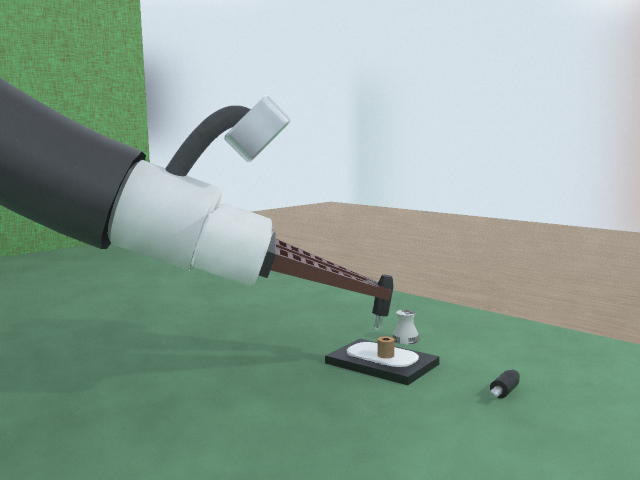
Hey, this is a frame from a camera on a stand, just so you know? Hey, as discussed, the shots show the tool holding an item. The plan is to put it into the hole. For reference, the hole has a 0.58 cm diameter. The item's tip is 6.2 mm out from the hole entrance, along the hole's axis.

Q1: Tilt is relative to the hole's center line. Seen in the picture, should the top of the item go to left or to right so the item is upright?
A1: left

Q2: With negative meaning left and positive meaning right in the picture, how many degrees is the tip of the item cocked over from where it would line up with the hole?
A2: -10°

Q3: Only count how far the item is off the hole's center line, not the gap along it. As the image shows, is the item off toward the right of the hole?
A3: No

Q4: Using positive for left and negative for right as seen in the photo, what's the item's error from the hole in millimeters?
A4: +6 mm

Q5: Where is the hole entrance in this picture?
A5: (386, 339)

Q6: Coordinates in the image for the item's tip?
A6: (377, 328)

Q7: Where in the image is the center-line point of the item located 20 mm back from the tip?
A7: (382, 301)

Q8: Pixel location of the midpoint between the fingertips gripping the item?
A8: (387, 292)

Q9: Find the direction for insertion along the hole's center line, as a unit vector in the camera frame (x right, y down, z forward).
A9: [0.01, 0.98, 0.17]

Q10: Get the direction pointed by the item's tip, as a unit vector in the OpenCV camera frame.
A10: [-0.16, 0.98, 0.14]

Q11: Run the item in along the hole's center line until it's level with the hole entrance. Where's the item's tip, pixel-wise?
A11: (377, 337)
